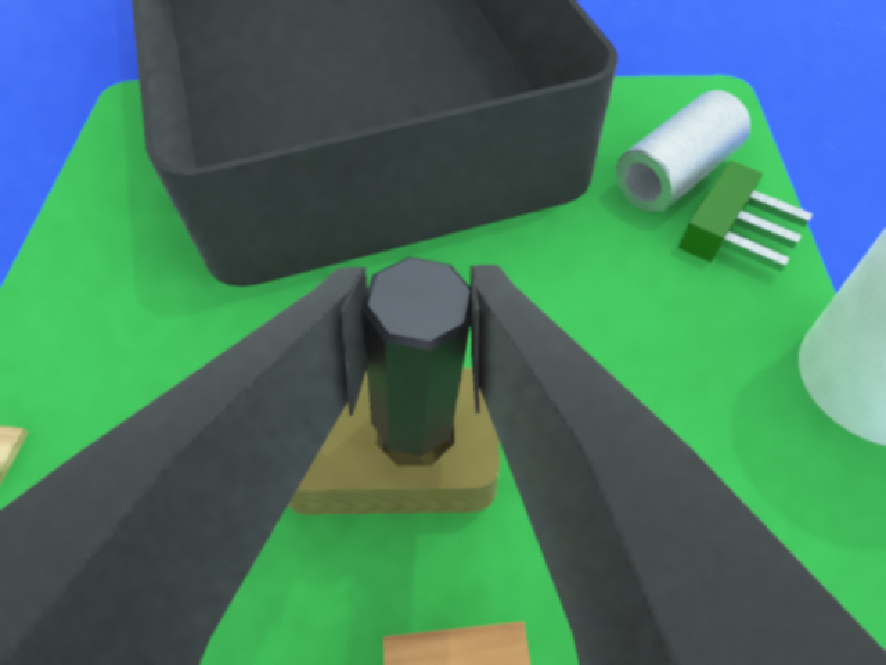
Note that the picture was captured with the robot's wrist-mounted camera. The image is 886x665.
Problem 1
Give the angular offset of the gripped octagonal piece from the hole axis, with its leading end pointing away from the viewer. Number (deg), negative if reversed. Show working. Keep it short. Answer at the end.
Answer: If it were straight, the gripped octagonal piece would be seen about 26° from end-on
It's seen about 25° from end-on
Its upper end leans 26 - 25 = 1° toward the viewer, so its leading end points away from the viewer
Answer: 1
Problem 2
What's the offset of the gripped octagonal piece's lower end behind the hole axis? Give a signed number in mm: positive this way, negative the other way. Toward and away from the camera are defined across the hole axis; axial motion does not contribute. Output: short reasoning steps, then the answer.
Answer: Leading end at (413, 418), hole at (415, 429)
Gap along the axis ≈ 6.8 mm
Pushed straight in, it lands at (415, 429)
Its miss has a component of 0.2 px toward the viewer
Scale that way ≈ 3.46 px/mm
Offset = 0.2 / 3.46 = 0.1 mm
Answer: -0.1
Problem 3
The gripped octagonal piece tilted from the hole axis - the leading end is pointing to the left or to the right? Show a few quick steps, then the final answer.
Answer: Leading end at (413, 418)
50 mm back along its center line: (419, 304)
If it were straight, that would be at (396, 301)
The difference has a component of 21.9 px to the right
At about 5.29 px/mm, that's 21.9 / 5.29 = 4.1 mm
Its upper end leans asin(4.1 / 50) = 5° that way, so its leading end points to the left
Answer: Left
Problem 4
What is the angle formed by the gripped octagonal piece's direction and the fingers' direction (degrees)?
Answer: 53°
